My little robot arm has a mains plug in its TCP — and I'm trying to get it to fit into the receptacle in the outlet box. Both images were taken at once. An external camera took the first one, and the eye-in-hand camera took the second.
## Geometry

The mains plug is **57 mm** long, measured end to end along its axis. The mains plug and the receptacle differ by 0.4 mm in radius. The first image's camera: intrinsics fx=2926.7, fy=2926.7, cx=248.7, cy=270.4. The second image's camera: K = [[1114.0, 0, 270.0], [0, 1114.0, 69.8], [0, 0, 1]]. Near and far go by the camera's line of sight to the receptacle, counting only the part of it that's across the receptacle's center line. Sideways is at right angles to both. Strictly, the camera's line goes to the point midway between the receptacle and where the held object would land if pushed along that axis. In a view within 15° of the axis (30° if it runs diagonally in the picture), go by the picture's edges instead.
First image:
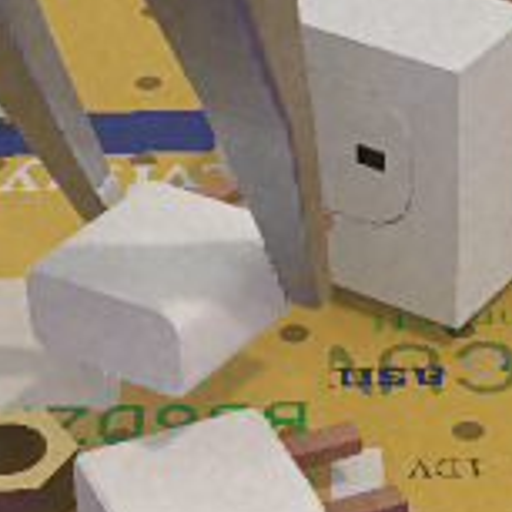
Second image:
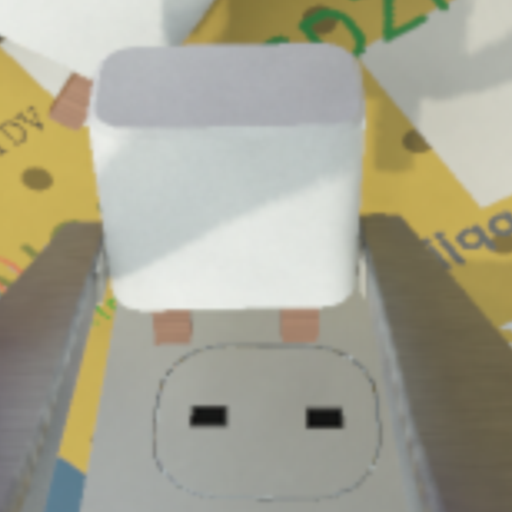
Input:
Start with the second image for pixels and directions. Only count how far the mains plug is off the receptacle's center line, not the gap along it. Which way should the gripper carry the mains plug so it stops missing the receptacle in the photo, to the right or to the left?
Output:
It should carry it to the right.

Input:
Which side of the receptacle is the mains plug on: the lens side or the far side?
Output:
the lens side

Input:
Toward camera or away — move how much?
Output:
1.2 mm away from the camera.

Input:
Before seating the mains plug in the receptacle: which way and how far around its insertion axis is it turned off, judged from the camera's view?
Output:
counterclockwise 3°
